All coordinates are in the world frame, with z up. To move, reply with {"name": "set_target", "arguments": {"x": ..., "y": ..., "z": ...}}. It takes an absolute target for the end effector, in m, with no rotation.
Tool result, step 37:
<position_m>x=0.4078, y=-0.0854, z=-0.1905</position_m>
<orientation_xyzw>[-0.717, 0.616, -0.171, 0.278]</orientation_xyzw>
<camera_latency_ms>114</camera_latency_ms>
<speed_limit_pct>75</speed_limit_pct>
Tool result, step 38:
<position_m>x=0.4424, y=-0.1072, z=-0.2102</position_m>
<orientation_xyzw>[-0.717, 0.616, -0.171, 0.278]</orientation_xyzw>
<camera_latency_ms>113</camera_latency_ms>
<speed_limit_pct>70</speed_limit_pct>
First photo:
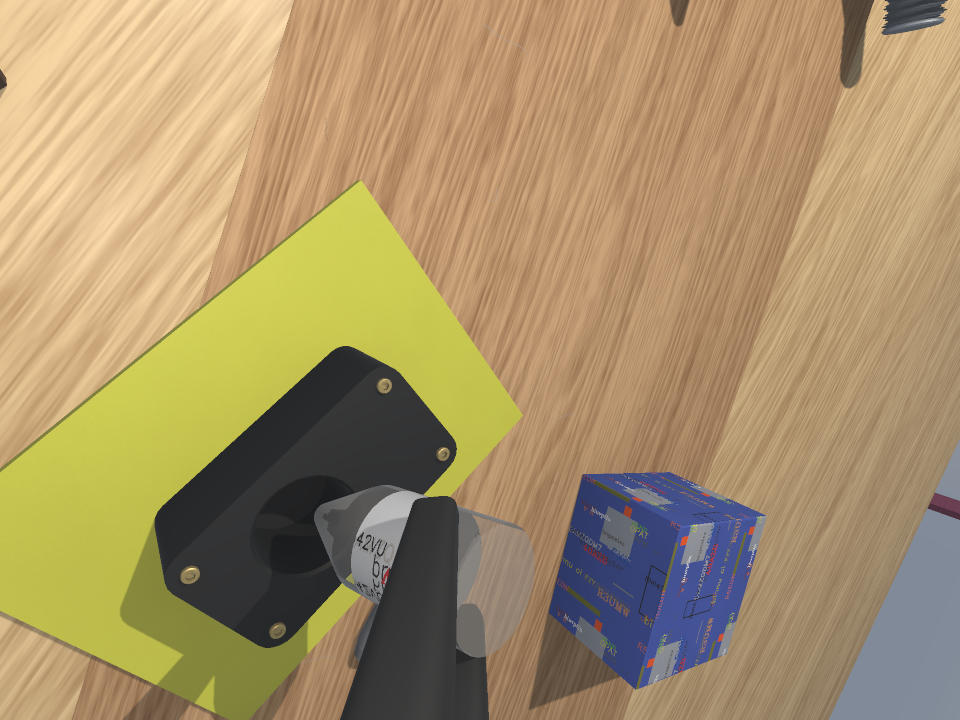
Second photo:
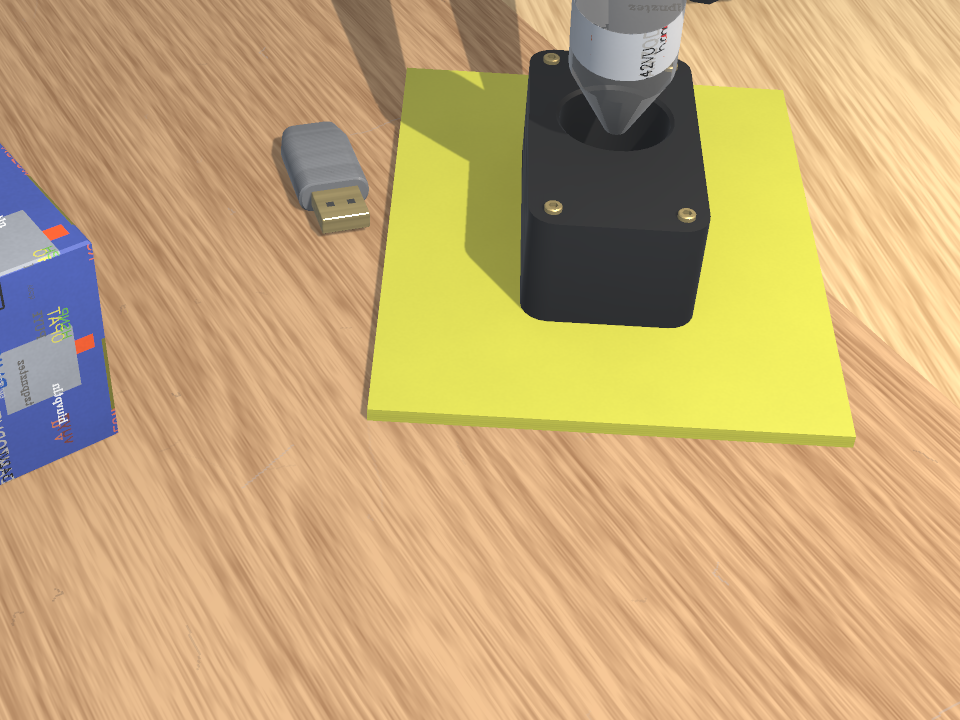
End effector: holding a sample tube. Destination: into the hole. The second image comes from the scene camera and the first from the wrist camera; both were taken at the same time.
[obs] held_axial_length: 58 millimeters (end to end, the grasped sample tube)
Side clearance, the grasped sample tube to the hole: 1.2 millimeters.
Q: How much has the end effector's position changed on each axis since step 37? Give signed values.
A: x=0.0346, y=-0.0218, z=-0.0197
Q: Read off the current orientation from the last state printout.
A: [-0.717, 0.616, -0.171, 0.278]
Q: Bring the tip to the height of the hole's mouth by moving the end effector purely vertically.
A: {"name": "set_target", "arguments": {"x": 0.4424, "y": -0.1072, "z": -0.2112}}
